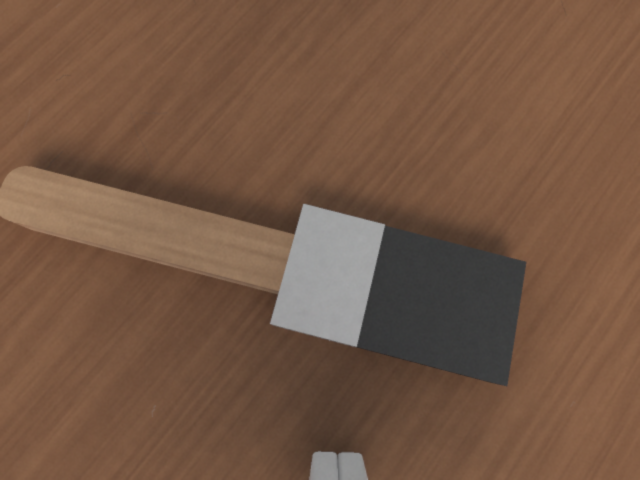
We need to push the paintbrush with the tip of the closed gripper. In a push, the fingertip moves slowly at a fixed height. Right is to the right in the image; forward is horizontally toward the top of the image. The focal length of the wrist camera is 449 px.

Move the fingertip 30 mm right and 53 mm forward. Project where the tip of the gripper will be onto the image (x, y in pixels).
(428, 286)

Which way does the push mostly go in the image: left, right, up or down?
up

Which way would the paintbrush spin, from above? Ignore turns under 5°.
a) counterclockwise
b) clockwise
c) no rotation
a

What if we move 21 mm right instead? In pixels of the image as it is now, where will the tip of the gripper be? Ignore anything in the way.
(409, 468)

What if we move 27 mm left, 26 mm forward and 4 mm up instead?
(245, 376)

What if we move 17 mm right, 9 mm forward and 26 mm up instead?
(410, 456)
